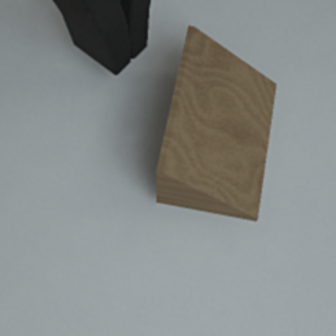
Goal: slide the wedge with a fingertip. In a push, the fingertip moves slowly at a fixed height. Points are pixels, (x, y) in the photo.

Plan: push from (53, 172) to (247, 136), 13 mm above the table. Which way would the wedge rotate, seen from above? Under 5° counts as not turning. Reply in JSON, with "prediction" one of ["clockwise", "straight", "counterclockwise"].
{"prediction": "counterclockwise"}
